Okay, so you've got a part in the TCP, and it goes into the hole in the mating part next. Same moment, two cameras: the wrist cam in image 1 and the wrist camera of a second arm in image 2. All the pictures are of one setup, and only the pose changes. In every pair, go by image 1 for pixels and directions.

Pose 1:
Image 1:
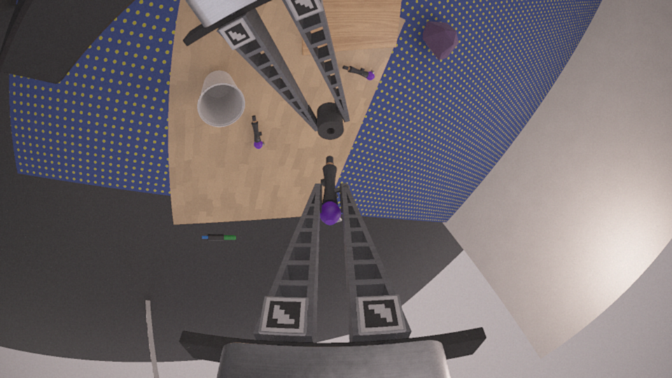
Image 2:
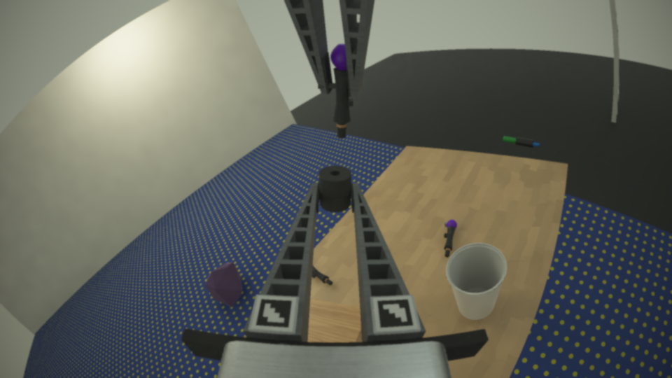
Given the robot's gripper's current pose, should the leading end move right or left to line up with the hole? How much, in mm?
Right, 2.3 mm

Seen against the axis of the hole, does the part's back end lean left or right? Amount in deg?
Left, 2.6°

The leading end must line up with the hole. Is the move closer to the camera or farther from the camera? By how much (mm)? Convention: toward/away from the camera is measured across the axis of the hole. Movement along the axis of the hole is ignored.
Closer, 5.3 mm

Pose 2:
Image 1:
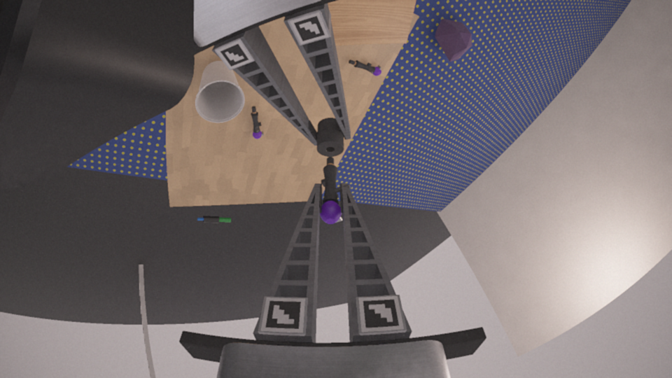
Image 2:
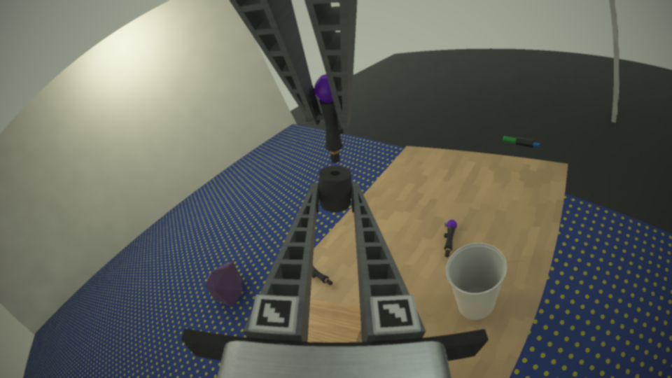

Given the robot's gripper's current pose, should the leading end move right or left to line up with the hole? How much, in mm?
0.0 mm

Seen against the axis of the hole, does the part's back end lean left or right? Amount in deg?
Right, 0.1°

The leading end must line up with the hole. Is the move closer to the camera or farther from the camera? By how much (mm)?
Closer, 0.4 mm

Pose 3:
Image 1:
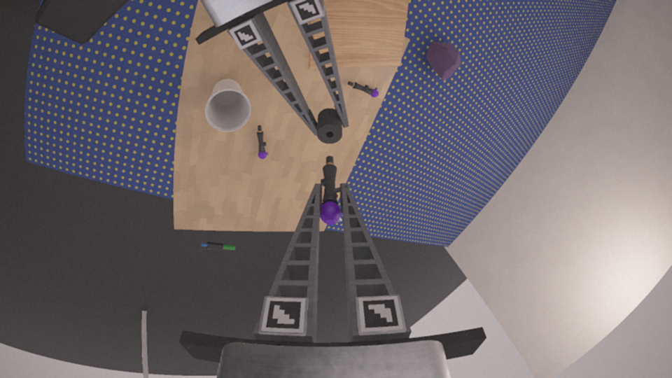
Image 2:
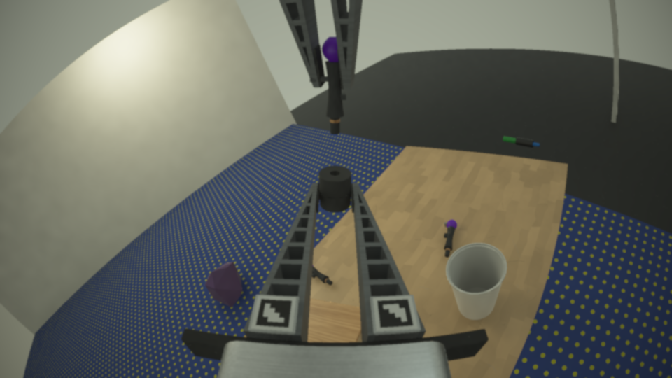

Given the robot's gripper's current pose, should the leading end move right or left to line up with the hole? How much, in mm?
0.0 mm

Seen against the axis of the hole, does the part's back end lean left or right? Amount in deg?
0.0°

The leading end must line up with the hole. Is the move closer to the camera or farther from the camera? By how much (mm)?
0.0 mm

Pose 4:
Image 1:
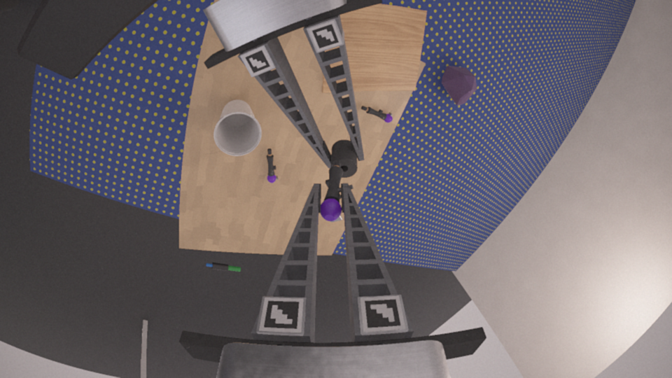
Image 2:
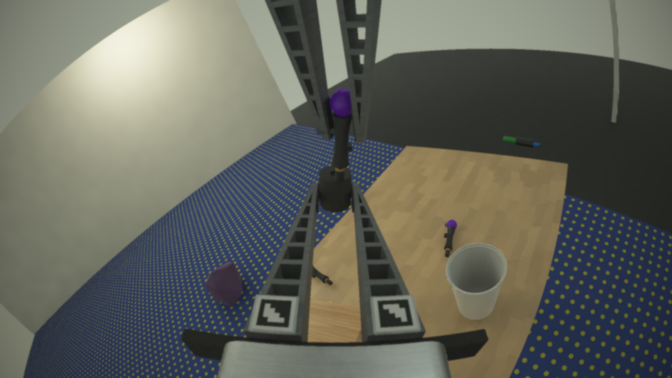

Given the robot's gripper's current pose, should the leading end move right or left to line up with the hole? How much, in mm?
Right, 5.3 mm

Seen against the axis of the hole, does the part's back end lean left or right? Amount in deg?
Left, 3.7°

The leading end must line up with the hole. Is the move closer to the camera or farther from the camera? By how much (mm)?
Farther, 6.7 mm
